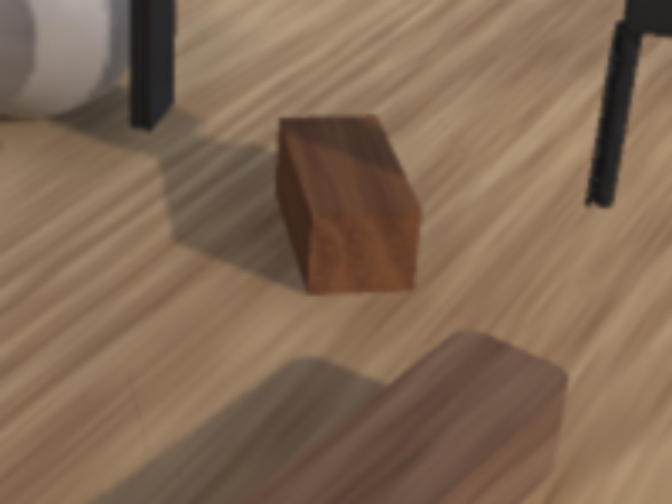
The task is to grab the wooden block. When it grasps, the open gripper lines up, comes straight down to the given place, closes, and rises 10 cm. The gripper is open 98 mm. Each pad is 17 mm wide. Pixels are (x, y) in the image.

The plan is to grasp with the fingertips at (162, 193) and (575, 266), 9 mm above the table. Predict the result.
It's held firmly, and lifts cleanly.
